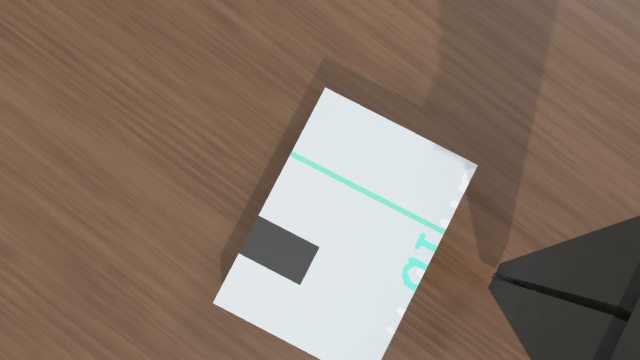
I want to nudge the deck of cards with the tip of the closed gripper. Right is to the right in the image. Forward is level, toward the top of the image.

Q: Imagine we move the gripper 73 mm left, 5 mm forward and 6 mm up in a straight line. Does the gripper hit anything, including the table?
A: Yes
